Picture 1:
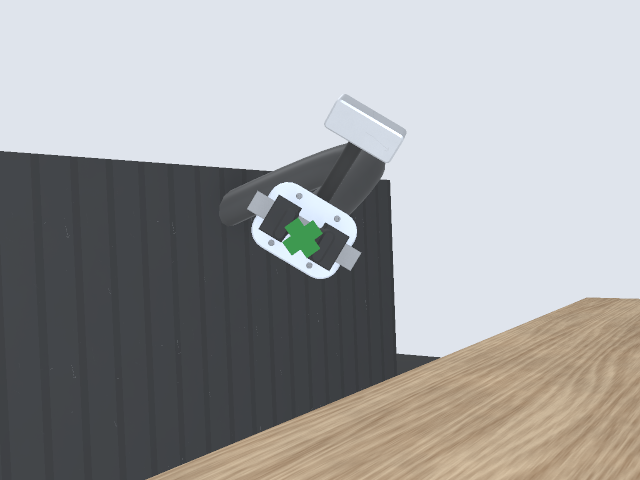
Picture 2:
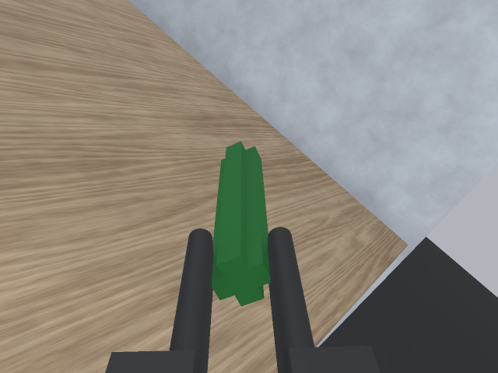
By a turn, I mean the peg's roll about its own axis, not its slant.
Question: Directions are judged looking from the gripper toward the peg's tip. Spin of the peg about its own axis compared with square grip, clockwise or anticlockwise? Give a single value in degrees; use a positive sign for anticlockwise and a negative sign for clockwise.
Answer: 24

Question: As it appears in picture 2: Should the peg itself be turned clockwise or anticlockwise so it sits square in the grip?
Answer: Clockwise

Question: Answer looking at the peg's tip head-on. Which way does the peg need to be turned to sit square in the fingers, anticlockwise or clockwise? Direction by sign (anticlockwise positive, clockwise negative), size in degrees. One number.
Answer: 24

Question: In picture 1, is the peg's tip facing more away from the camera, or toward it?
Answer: Toward

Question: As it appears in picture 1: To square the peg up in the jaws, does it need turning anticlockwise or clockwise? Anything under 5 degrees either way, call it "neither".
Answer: Anticlockwise
